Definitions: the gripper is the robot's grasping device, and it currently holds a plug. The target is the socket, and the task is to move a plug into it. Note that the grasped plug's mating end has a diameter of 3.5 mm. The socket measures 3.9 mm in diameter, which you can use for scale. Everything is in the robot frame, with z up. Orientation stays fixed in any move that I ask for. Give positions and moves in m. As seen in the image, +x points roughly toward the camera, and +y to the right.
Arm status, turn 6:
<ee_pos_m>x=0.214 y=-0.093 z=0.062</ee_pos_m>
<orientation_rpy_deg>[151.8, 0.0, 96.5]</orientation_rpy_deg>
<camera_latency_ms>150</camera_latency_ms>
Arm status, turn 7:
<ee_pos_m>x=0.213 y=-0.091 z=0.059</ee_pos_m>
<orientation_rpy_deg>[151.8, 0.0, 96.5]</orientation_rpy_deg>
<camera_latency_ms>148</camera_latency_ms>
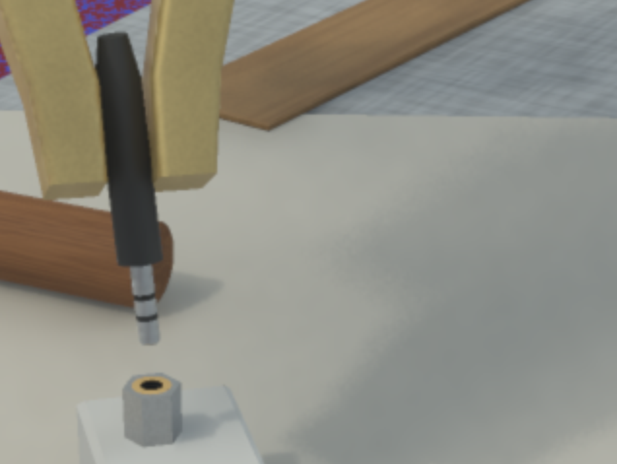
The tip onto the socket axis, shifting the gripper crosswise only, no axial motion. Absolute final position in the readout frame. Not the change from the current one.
x=0.214 y=-0.091 z=0.059
